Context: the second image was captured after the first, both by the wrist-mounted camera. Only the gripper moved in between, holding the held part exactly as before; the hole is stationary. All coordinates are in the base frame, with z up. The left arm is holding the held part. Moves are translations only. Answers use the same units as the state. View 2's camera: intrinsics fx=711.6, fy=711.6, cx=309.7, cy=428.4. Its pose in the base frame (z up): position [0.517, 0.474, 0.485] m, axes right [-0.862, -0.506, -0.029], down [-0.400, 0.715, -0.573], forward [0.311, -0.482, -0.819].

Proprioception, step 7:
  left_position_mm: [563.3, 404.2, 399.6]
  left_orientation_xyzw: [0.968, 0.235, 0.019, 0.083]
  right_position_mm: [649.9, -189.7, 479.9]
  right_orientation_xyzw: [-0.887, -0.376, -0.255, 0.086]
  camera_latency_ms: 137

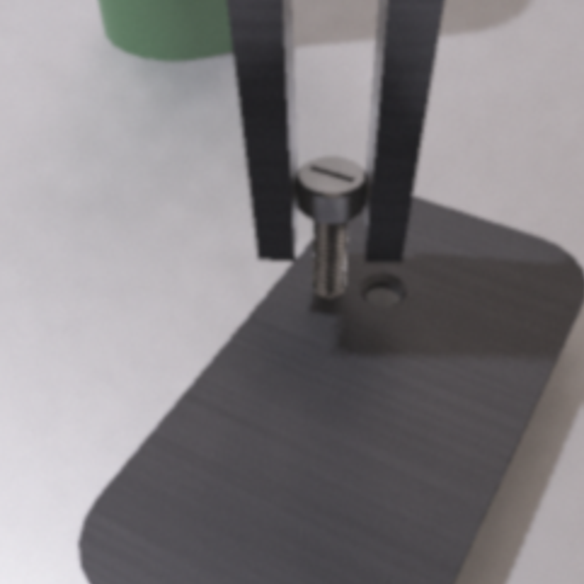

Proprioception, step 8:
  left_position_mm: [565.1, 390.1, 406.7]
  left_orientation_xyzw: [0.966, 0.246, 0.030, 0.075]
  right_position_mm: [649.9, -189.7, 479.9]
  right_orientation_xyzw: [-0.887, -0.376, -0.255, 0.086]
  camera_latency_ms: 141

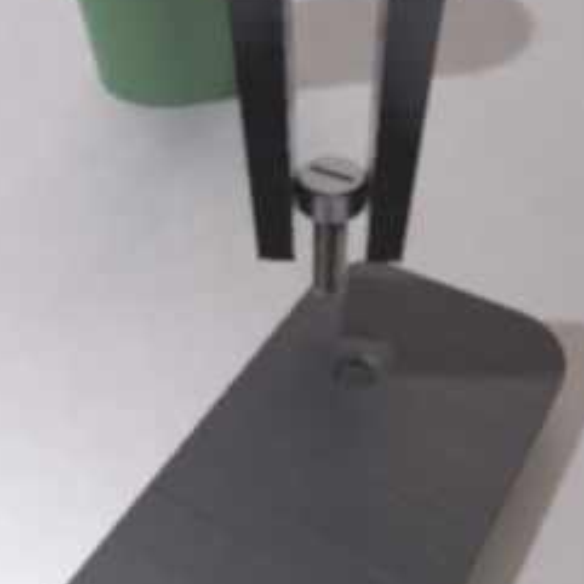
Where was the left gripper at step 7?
[563.3, 404.2, 399.6]
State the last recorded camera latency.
141 ms
